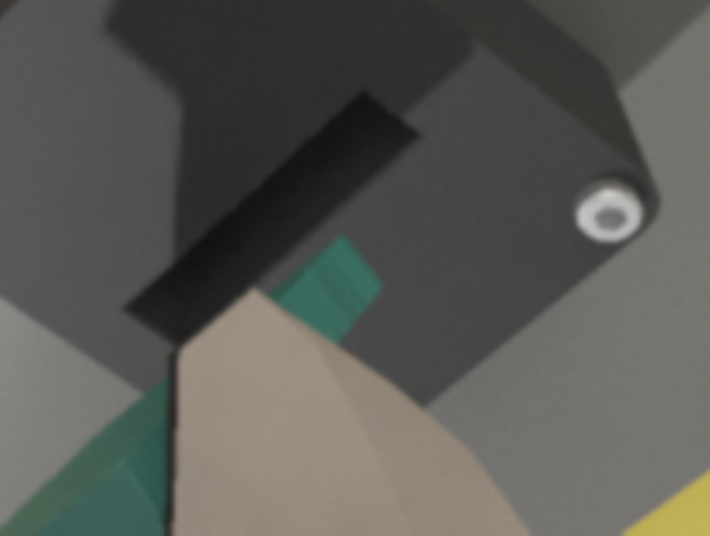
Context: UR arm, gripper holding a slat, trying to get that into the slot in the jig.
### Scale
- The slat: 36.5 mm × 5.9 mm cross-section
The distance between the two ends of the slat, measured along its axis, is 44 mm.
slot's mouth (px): [268, 225]
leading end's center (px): [236, 360]
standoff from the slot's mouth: 14.2 mm
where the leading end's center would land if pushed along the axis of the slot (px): [237, 255]

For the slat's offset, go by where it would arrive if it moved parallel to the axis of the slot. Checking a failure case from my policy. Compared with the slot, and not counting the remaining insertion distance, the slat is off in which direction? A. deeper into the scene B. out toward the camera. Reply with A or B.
A

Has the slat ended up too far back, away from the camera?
Yes

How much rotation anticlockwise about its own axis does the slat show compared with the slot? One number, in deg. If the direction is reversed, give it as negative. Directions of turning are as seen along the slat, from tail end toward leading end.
-1

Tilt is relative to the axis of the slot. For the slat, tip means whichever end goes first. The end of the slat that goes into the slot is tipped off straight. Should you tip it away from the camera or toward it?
toward

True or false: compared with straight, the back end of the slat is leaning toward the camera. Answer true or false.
true

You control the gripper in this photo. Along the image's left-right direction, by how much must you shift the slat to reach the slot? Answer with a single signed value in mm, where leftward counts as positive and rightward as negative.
-3.4 mm
